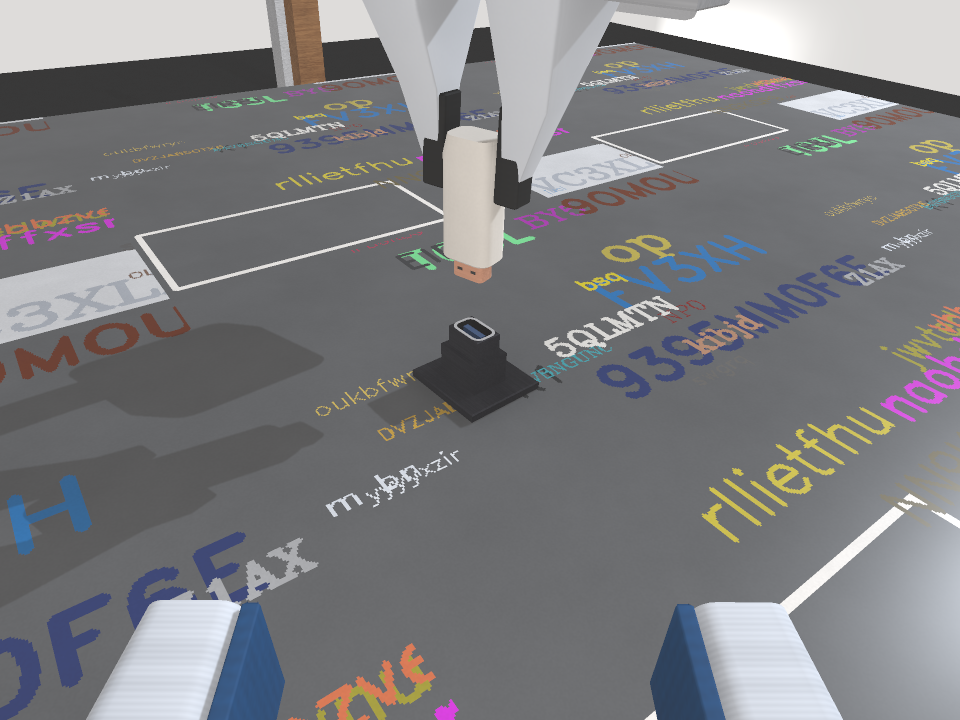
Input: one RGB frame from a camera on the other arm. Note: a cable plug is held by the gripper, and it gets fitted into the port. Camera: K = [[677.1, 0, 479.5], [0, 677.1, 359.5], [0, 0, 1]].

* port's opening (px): [474, 328]
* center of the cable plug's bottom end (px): [472, 275]
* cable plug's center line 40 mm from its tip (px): [474, 159]
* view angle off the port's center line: 58 degrees
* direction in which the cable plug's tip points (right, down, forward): [-0.02, 0.81, 0.59]
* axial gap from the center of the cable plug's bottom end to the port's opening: 21 mm
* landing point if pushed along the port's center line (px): [471, 327]
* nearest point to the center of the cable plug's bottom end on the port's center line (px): [475, 277]

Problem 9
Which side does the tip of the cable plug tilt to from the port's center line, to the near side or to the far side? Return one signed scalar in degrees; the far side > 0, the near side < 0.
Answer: 1

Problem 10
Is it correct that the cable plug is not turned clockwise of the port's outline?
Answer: Yes

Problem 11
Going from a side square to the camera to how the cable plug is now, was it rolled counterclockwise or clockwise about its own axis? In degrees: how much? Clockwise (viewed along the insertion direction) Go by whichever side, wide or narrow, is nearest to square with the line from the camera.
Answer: clockwise, 35 degrees

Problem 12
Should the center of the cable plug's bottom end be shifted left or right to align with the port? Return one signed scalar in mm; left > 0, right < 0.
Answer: -1

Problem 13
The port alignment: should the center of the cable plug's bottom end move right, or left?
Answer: right
